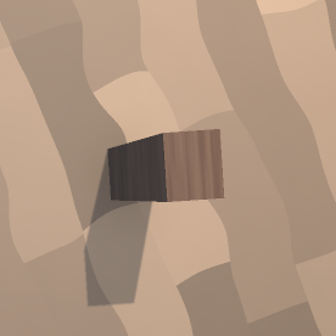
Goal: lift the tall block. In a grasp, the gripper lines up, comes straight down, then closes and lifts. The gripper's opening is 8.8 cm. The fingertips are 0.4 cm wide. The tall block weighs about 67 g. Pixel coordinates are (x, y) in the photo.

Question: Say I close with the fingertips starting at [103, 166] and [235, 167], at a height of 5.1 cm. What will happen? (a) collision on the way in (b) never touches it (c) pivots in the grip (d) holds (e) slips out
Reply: d
